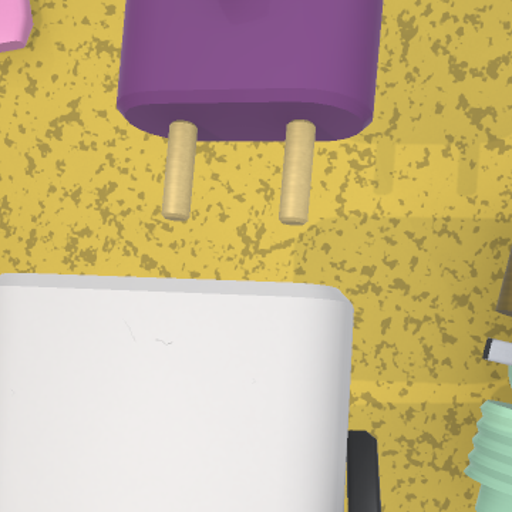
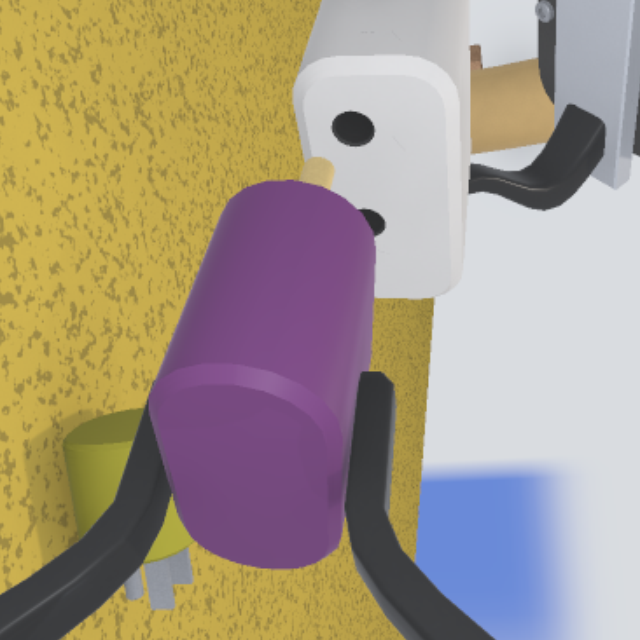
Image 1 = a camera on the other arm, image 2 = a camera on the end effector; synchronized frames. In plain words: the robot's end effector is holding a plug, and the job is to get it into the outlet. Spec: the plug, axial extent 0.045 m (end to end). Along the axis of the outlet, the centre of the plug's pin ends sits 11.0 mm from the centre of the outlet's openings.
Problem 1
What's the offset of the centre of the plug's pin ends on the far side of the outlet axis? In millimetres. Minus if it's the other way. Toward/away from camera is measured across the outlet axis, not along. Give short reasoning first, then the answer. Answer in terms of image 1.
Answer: Image 1: tip at (232, 221), outlet at (212, 289)
Image 2: tip at (320, 219), outlet at (360, 178)
Let g be the gap along the axis, d the offset away from image 1's camera, and s the offset to the right in image 1
s ≈ 2.4 mm
In image 1 it looks 10.6 mm out along the axis: 1.0 g - 0.09 d = 10.6
In image 2 it looks -4.4 mm across the axis (right is positive): -0.88 d - 0.47 s = -4.4
Solving: g = 10.9 mm, d = 3.7 mm
Answer: 3.7

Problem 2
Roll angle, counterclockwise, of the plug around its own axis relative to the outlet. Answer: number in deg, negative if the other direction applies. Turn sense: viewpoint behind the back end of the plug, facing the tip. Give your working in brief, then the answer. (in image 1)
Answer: Across its tip, its midline runs from (163, 218) to (306, 223)
Matched to the outlet, that would run from (159, 216) to (307, 225)
So it's rolled about 7° clockwise
Answer: -7

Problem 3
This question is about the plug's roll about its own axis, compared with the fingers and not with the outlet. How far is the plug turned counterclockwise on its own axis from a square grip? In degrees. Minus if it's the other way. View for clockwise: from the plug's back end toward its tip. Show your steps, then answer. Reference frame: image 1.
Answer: Across its tip, its midline runs from (163, 218) to (306, 223)
Square in the fingers, that would run from (159, 216) to (307, 225)
So it's rolled about 7° clockwise
Answer: -7

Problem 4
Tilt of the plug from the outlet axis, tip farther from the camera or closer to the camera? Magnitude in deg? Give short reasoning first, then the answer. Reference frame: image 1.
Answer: Tip at (232, 221)
30 mm back along its center line: (249, 27)
If it were straight, that would be at (242, 27)
The difference has a component of 0.7 px closer to the camera
At about 3.15 px/mm, that's 0.7 / 3.15 = 0.2 mm
Its back end leans asin(0.2 / 30) = 0° that way
Answer: 0 degrees

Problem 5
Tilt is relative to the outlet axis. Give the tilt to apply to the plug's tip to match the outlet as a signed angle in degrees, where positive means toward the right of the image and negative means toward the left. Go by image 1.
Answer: +2°

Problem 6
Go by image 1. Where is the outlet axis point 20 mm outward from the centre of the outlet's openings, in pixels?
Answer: (220, 154)

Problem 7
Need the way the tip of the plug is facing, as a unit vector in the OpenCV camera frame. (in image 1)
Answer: [-0.09, 1.00, -0.01]

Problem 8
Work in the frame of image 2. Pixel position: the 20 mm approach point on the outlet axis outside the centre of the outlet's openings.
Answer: (341, 270)

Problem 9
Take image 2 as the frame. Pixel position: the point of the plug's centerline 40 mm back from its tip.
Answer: (260, 449)

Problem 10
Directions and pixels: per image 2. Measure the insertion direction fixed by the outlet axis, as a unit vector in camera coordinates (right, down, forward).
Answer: [0.11, -0.73, 0.67]

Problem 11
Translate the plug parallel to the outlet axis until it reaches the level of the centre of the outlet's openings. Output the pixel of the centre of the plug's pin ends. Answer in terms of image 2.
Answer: (332, 171)

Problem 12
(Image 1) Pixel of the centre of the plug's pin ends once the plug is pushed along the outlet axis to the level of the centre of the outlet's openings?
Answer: (228, 292)

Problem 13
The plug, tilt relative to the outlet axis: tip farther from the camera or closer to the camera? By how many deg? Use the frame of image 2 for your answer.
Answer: Farther, 2 degrees

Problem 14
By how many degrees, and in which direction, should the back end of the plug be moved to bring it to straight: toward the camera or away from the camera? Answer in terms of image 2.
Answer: 2°, away from the camera

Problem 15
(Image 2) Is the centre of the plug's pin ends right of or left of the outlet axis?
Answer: Left

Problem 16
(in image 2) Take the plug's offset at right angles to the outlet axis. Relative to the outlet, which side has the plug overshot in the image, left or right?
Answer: Left
